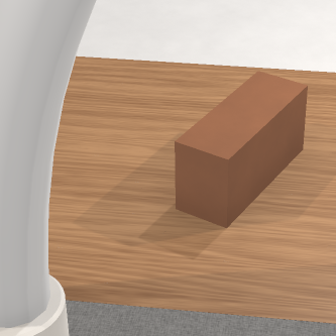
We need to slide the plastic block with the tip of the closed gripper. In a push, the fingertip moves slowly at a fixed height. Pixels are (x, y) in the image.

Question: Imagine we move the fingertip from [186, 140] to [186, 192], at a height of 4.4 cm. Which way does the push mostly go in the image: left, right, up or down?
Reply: down

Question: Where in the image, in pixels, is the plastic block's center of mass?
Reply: [243, 145]

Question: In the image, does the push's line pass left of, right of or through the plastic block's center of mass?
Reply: Left of it

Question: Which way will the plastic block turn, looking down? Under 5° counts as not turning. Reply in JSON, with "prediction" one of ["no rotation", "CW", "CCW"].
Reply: {"prediction": "CCW"}
